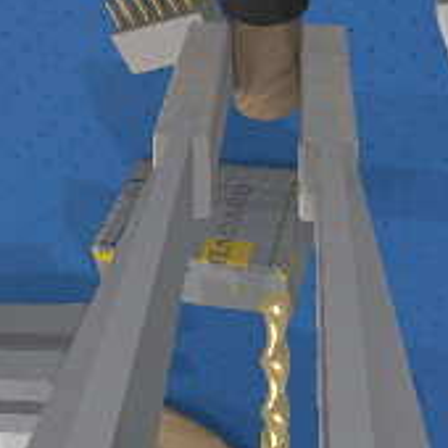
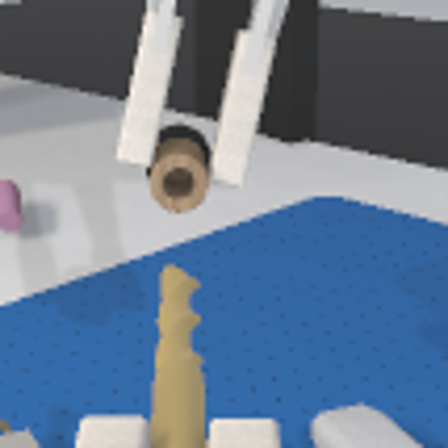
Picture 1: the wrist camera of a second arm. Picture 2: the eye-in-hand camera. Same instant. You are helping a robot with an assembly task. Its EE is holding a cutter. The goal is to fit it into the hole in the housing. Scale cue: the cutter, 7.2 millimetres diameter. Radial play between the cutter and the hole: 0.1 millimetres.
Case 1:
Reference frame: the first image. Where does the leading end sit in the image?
(274, 298)
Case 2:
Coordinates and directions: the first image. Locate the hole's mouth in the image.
(267, 99)
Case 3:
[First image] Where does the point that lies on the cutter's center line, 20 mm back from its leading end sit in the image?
(274, 359)
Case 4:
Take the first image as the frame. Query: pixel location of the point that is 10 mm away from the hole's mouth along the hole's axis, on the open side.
(267, 139)
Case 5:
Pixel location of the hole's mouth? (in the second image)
(179, 184)
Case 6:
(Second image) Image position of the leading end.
(180, 278)
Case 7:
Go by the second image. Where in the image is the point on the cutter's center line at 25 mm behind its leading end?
(179, 326)
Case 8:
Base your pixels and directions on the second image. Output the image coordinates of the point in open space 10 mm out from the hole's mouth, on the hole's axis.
(179, 194)
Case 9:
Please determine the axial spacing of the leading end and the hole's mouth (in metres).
0.0588
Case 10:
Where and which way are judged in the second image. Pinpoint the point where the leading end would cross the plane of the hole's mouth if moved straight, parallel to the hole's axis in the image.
(178, 202)
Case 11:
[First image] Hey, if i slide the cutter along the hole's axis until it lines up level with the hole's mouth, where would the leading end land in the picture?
(272, 86)
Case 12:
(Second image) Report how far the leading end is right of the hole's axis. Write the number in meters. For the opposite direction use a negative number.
-0.0001
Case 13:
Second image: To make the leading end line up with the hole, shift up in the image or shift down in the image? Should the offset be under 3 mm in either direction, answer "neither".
Up
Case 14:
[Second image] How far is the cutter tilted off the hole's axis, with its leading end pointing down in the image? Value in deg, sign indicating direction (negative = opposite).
-1
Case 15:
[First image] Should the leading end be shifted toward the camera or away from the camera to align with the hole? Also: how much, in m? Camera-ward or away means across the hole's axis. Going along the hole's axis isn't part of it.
0.0042 m toward
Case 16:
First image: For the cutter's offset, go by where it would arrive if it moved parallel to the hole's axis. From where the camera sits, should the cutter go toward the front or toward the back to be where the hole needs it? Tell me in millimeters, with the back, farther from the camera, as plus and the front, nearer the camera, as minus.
-4.2 mm
